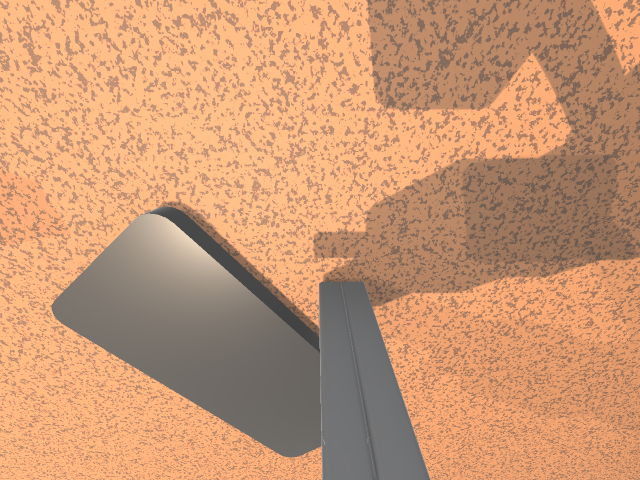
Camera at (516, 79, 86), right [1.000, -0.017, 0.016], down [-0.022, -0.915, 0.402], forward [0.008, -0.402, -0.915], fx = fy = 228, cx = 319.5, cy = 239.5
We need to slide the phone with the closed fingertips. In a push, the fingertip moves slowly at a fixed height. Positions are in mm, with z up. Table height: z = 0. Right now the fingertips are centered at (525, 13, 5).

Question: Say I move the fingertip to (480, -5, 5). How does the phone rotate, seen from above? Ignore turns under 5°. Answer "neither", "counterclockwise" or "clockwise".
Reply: counterclockwise
